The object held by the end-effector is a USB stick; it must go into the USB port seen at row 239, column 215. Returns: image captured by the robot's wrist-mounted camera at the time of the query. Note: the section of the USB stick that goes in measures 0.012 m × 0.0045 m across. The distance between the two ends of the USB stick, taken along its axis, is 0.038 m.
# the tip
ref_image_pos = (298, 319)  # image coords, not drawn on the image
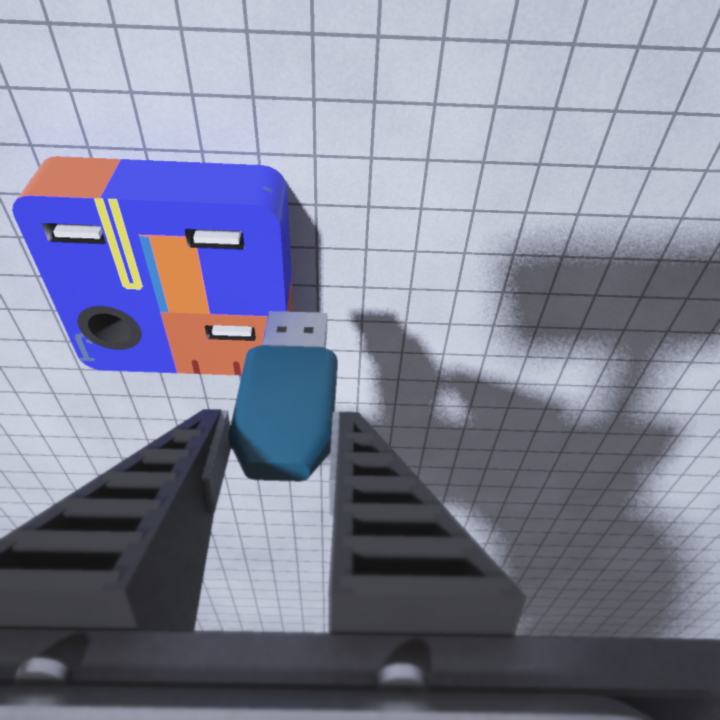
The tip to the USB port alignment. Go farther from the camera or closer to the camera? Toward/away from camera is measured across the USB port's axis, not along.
Closer
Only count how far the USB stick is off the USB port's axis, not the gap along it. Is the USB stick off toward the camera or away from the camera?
away from the camera
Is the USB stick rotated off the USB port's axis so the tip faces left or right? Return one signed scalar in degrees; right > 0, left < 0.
1.5
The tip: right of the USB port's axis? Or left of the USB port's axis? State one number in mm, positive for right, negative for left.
20
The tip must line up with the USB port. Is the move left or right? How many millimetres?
Left, 20 mm
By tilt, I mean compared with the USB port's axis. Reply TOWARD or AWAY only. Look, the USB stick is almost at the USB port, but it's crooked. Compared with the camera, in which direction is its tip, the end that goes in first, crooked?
AWAY
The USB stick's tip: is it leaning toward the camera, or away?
away
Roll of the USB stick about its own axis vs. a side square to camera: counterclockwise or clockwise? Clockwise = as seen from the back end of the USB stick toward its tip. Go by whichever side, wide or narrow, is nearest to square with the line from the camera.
Counterclockwise
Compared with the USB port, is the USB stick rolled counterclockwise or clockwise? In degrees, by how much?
Counterclockwise, 1.3°
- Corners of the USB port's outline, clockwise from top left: (183, 228), (242, 230), (245, 250), (187, 247)
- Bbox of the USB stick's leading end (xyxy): [268, 310, 327, 328]
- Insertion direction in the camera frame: [0.02, -0.75, 0.67]
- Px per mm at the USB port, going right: 4.8
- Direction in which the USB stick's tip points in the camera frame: [0.03, -0.71, 0.71]
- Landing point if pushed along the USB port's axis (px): (304, 265)
